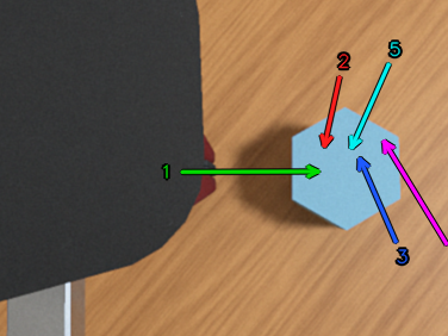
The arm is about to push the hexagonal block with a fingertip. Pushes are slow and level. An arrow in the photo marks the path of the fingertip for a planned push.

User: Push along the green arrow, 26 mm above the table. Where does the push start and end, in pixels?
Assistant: From (182, 172) to (317, 171)

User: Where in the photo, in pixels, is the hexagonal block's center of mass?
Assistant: (341, 173)

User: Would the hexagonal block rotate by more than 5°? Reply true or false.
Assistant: false
